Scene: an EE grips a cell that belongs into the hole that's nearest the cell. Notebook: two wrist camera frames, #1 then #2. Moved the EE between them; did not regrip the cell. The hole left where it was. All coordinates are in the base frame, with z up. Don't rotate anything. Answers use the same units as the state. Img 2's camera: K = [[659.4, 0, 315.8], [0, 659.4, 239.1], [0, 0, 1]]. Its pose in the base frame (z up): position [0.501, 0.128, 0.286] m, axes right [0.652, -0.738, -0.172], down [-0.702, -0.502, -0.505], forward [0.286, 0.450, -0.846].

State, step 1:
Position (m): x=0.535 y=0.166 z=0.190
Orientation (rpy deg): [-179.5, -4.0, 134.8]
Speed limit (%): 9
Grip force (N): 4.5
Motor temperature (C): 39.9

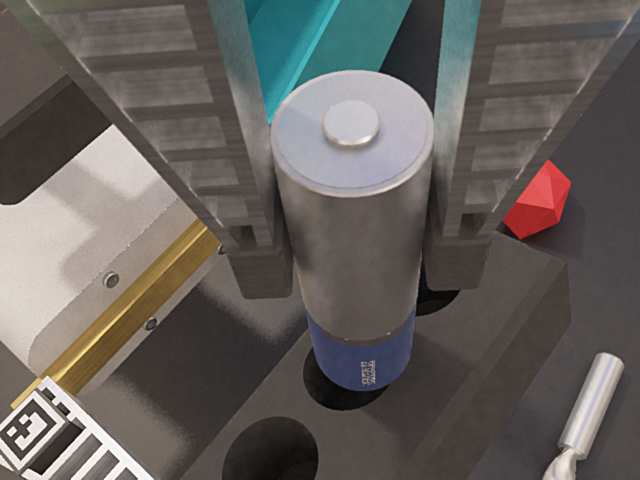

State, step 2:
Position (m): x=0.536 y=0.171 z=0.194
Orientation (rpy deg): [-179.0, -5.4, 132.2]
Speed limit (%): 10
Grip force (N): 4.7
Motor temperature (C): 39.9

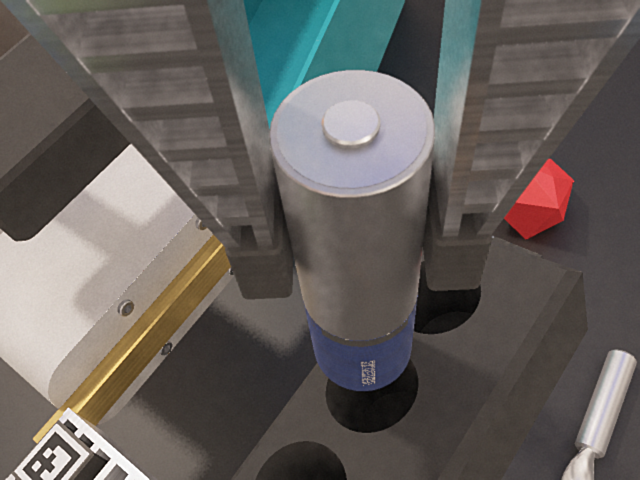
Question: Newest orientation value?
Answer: [-179.0, -5.4, 132.2]
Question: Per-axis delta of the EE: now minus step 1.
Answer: x=0.001 y=0.005 z=0.004
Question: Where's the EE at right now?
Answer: x=0.536 y=0.171 z=0.194
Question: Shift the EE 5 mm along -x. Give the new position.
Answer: x=0.531 y=0.171 z=0.194
